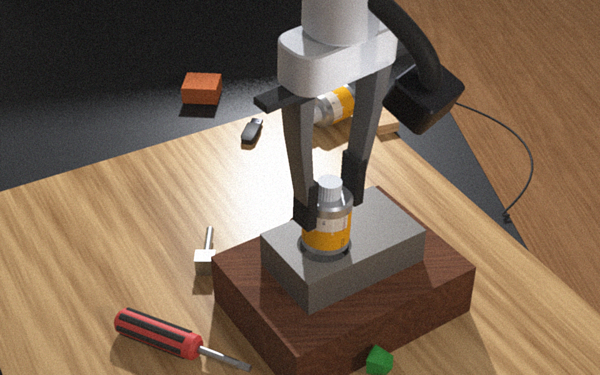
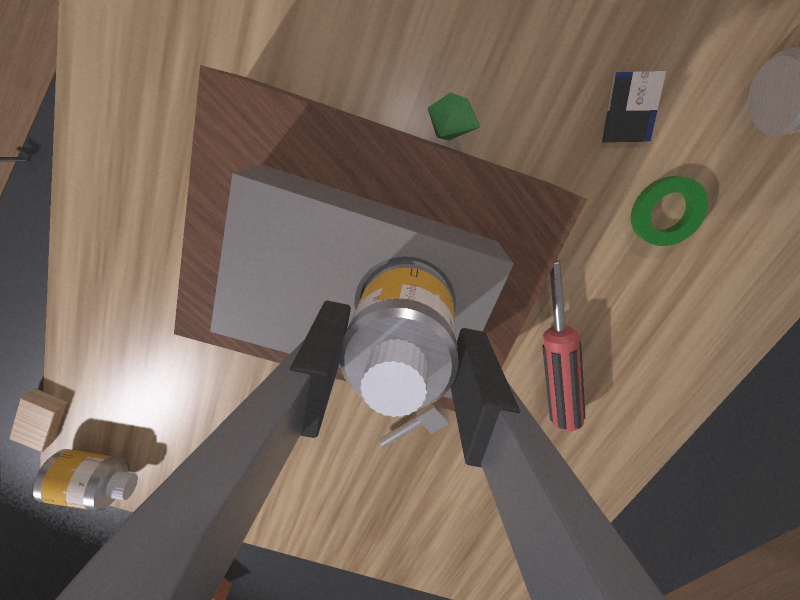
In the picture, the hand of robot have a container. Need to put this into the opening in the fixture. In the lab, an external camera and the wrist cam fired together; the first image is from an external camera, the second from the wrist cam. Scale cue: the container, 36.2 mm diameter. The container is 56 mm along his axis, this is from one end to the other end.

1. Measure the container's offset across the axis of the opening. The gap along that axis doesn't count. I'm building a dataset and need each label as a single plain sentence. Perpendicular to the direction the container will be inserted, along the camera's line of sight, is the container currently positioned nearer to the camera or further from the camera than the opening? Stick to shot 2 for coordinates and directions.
It is positioned nearer to the camera.
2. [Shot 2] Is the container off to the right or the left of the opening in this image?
The right
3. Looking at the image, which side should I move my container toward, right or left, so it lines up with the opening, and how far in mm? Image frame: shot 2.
Left, 1 mm
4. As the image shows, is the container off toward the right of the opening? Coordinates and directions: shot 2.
Yes
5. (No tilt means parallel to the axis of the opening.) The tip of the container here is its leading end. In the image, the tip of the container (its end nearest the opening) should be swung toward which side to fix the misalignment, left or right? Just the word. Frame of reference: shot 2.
left
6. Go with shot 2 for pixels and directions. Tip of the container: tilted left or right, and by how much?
Right by 4°
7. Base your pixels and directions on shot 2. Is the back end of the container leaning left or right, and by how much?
Left, 4°
